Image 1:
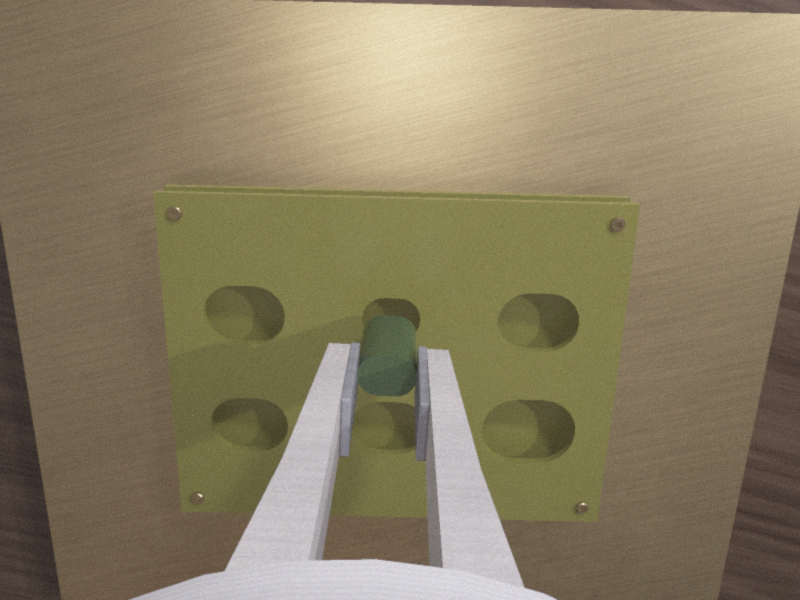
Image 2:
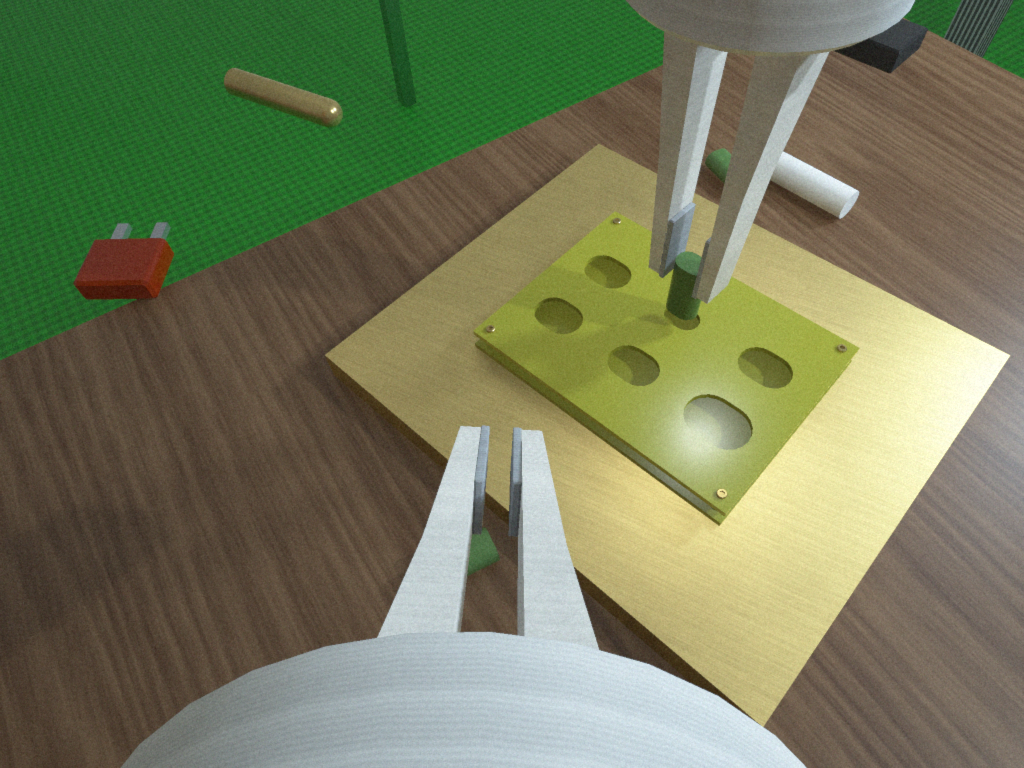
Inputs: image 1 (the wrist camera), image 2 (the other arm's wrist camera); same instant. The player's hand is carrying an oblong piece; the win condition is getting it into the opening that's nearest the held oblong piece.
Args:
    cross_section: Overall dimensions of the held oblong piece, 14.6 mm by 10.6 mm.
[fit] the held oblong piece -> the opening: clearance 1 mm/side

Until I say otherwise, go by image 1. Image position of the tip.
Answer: [389, 333]

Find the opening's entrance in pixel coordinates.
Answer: [391, 319]

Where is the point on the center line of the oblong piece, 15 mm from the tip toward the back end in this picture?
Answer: [388, 355]

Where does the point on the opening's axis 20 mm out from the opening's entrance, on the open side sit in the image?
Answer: [389, 346]

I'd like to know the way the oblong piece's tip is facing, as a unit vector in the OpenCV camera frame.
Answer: [0.01, -0.33, 0.94]

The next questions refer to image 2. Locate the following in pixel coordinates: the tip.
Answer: [681, 308]

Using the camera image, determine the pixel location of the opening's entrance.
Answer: [681, 316]

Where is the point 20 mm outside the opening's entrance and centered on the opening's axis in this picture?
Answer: [689, 286]

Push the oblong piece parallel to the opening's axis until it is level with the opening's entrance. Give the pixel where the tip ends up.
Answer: [679, 318]

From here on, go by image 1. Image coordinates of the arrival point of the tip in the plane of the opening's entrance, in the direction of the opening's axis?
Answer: [390, 324]

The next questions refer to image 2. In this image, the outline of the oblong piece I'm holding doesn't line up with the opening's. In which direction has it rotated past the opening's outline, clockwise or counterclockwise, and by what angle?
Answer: Clockwise, 2°.

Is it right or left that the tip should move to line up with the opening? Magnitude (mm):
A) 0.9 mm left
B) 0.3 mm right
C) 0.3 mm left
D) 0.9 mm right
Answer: D

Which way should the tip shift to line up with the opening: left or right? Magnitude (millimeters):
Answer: 0.9 mm right

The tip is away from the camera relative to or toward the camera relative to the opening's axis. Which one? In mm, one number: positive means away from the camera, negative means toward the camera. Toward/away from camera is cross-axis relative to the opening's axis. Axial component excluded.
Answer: -1.3

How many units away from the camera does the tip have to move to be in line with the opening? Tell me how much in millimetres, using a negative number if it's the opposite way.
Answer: 1.3
